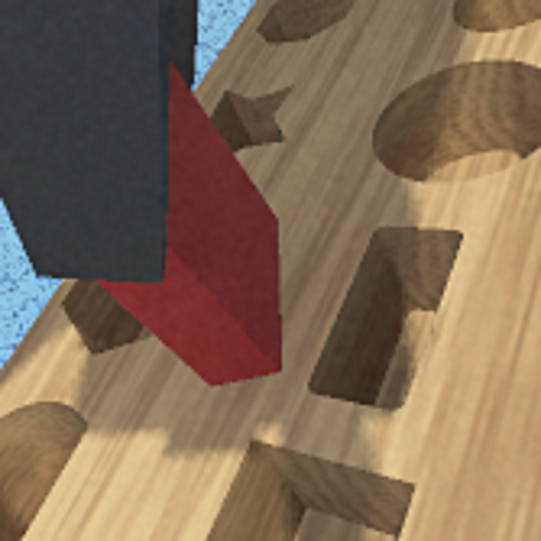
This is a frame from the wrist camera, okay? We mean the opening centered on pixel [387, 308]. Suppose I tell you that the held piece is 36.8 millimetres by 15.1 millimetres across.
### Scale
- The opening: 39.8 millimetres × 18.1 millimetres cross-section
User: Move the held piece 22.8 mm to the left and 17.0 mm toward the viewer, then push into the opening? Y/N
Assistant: No. That move goes the wrong way. Swing the held piece's tail end 4 degrees to the right and 5 degrees away from the viewer, pivoting on its leading end. Roll it 23 degrees clockwise, as seen from its tail end. Shift the held piece 22.8 mm to the right and 17.0 mm toward the viewer. Then guide it straight in.

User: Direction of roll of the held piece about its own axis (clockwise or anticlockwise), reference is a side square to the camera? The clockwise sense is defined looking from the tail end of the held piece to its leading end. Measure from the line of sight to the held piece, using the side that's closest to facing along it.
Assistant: Clockwise

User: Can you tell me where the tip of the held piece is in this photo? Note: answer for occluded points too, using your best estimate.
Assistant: (246, 299)

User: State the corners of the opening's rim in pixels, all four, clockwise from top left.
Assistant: (376, 225), (465, 230), (401, 413), (304, 391)

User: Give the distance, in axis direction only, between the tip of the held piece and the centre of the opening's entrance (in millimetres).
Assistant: 2.3 mm

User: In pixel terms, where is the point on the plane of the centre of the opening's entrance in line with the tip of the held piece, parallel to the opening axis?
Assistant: (251, 306)

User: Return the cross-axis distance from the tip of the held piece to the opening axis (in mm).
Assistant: 28.5 mm
